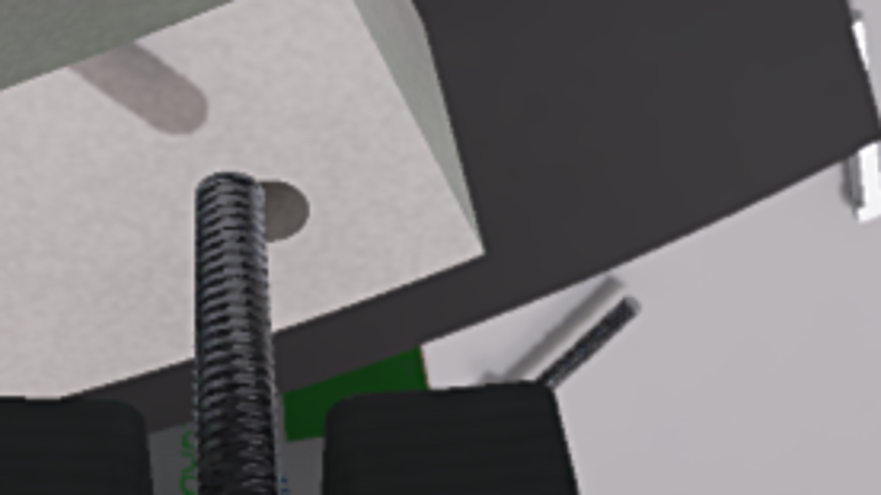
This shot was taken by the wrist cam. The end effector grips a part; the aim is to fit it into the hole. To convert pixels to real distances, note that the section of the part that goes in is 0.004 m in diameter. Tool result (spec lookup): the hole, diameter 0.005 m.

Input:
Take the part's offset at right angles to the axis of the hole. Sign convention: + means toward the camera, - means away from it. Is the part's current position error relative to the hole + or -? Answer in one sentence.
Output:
The error is +.
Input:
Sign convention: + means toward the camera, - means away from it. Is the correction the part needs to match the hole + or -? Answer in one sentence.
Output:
The correction is -.
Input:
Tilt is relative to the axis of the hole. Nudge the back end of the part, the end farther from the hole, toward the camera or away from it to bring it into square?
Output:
Toward the camera
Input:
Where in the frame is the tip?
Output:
(229, 192)
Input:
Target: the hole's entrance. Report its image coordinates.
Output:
(268, 211)
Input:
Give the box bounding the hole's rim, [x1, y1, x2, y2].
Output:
[227, 179, 309, 242]
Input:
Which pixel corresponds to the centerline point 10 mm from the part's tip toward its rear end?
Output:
(232, 328)
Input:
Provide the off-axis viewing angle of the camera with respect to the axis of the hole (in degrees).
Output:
39
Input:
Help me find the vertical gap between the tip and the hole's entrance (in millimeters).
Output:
4
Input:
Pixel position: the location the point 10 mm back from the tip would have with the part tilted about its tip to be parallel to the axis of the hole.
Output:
(230, 310)
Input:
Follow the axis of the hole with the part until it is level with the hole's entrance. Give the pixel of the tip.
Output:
(228, 150)
